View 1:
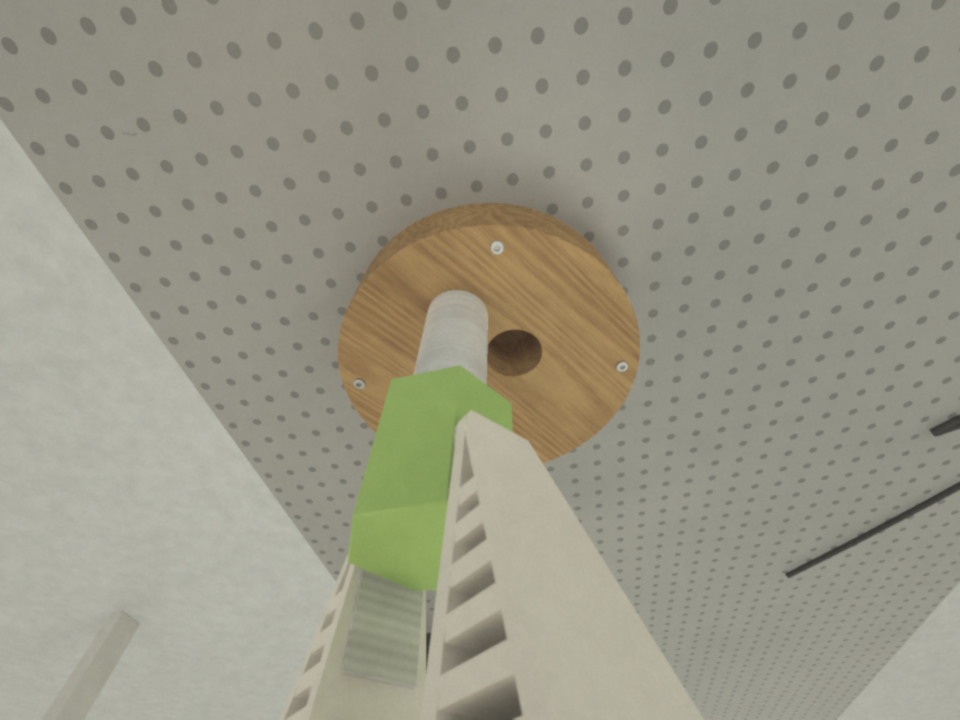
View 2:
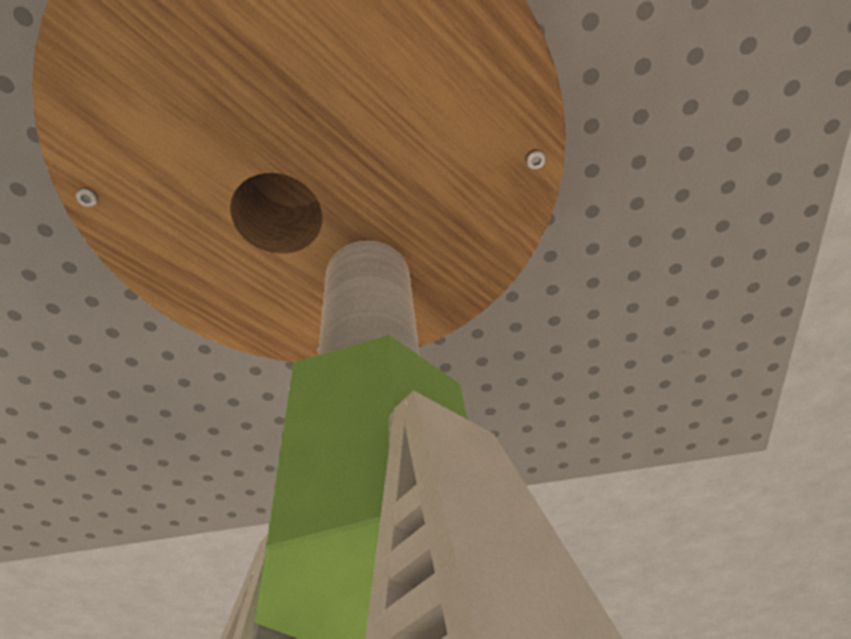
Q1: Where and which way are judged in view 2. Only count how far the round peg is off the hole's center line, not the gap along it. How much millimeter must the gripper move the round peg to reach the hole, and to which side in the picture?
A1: 27.1 mm to the left
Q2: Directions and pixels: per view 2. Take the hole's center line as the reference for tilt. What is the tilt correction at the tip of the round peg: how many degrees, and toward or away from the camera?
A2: 4° toward the camera
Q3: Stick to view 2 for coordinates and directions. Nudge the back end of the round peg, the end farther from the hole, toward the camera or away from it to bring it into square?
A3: Away from it
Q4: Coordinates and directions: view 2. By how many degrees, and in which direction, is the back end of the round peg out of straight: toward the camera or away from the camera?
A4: 4°, toward the camera
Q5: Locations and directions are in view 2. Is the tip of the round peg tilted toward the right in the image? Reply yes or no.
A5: no
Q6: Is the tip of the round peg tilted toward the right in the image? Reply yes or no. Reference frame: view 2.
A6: no
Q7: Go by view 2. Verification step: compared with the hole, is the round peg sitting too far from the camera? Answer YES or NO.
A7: YES
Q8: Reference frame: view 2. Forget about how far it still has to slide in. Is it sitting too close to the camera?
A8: No
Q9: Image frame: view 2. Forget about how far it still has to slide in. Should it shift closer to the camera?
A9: Yes
